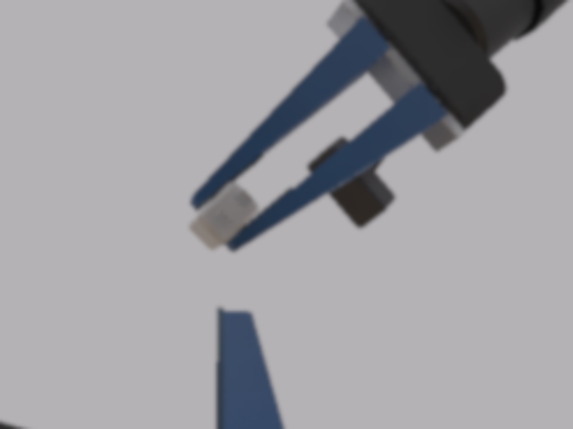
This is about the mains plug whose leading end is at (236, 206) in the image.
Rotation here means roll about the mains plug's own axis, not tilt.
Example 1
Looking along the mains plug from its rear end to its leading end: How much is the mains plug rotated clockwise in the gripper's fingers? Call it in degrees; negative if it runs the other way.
5.2
